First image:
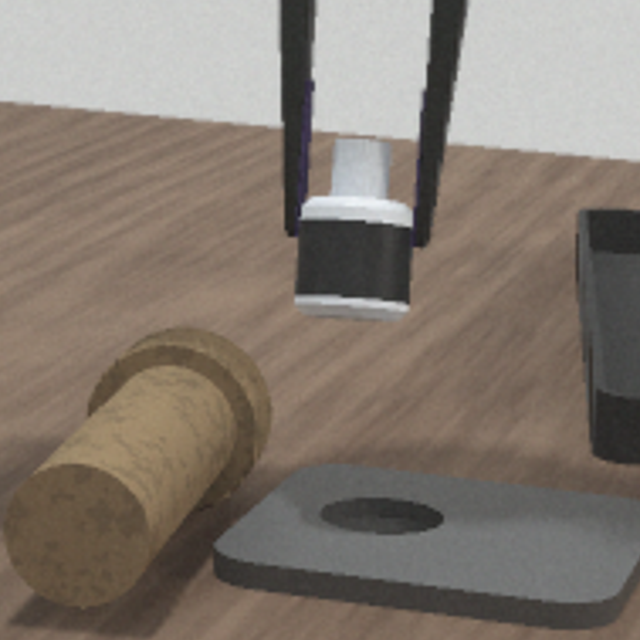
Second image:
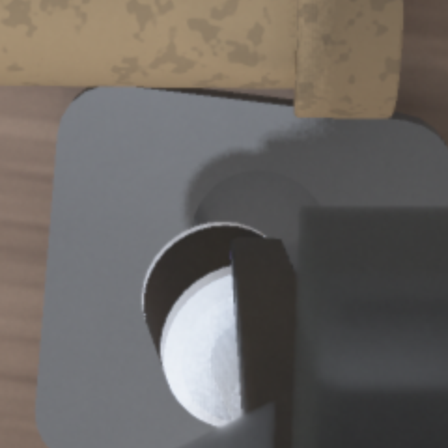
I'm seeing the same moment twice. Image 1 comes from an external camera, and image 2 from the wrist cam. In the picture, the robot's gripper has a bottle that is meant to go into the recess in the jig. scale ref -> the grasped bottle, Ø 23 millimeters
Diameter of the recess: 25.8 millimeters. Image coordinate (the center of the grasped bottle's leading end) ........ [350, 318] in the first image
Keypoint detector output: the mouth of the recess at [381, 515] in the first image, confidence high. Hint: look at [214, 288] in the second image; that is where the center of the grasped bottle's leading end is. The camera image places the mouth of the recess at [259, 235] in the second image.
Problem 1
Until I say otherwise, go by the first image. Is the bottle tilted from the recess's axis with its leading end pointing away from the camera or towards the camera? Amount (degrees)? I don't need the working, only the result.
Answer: towards, 15°
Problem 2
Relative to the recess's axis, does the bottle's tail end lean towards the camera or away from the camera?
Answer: away
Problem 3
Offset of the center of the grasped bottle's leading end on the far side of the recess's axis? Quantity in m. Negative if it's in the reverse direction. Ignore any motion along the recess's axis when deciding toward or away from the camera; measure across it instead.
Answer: -0.0051
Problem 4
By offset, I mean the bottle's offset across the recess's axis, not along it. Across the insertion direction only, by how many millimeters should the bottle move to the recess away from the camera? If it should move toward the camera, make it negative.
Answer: +5.1 mm
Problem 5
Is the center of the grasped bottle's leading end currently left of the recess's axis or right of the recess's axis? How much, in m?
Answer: left, 0.0084 m
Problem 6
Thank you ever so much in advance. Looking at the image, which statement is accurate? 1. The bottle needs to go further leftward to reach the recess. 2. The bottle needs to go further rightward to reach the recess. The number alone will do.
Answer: 2
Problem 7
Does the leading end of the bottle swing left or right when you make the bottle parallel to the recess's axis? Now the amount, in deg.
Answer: right, 1°
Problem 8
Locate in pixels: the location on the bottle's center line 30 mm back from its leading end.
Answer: [361, 169]
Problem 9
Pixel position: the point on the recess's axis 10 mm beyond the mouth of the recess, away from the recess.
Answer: [384, 469]
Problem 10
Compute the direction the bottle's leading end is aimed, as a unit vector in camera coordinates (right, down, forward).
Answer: [-0.07, 1.00, -0.04]
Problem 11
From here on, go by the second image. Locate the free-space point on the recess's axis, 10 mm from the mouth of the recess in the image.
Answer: [258, 255]
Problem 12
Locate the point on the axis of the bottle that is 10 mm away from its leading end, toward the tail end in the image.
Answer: [228, 316]
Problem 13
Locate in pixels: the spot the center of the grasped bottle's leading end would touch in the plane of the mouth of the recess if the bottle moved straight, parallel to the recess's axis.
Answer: [226, 196]
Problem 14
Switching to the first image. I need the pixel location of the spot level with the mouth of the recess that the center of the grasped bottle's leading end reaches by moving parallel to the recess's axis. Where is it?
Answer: [340, 521]
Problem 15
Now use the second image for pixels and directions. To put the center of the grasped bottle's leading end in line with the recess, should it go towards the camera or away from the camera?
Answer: away
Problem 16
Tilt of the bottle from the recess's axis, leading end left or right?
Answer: left
